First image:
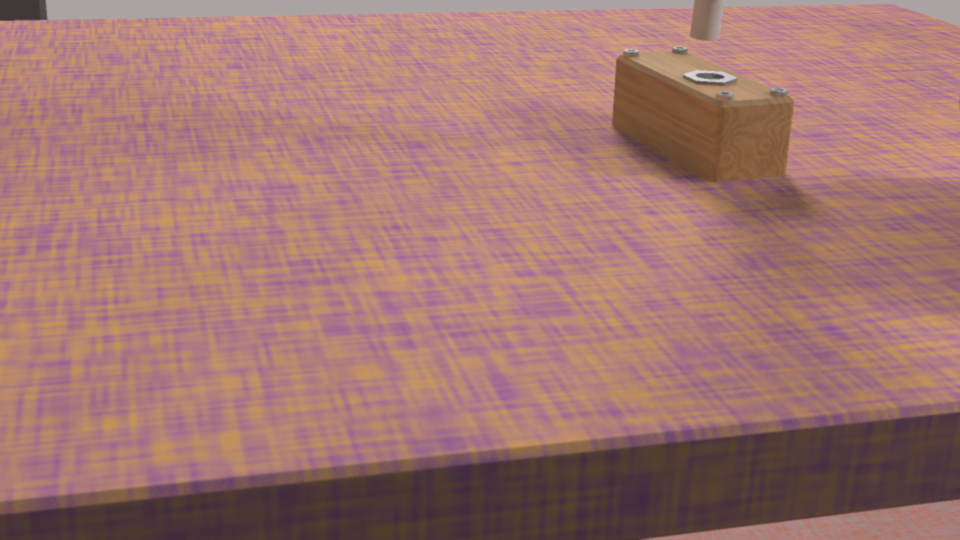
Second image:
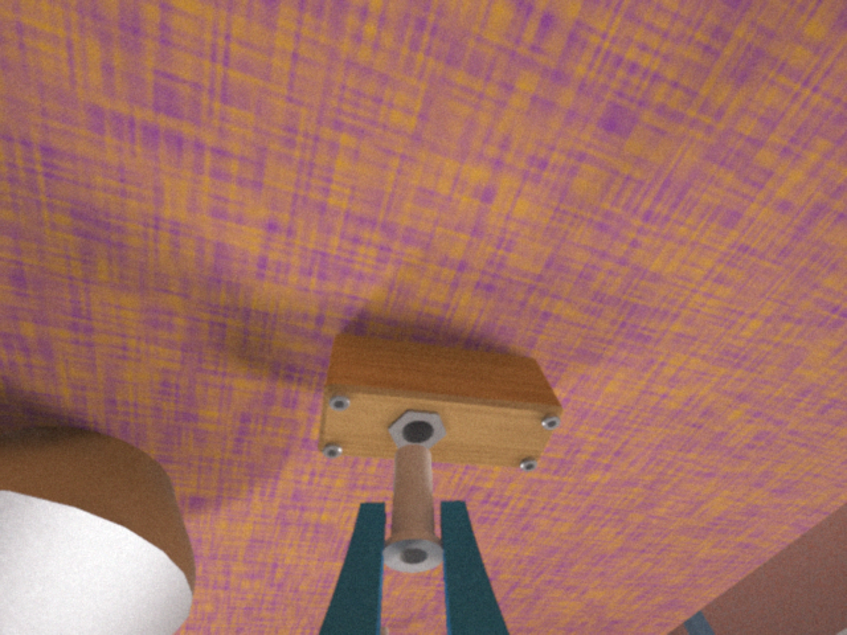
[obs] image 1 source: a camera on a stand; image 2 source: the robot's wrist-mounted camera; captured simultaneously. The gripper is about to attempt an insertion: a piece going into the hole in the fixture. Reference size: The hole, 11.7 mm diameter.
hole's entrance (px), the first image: (710, 76)
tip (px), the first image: (704, 37)
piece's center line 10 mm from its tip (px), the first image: (707, 11)
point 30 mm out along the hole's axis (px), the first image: (717, 0)
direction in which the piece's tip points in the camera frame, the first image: [-0.07, 0.91, 0.42]
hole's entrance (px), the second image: (417, 432)
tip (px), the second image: (412, 456)
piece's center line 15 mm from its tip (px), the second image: (412, 501)
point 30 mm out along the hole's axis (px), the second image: (426, 510)
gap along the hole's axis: 17.0 mm
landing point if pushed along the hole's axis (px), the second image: (409, 416)
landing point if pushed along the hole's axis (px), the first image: (700, 79)
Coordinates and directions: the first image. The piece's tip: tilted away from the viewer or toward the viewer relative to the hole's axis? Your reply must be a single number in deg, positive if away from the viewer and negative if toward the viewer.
3
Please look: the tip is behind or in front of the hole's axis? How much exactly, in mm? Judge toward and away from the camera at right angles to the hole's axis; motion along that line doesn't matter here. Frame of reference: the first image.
7.5 mm in front
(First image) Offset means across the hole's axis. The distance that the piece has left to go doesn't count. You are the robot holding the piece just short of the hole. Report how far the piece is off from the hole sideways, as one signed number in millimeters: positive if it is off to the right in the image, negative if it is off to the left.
-3.7 mm
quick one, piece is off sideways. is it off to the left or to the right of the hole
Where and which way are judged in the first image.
to the left
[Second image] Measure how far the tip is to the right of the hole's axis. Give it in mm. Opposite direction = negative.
-2.4
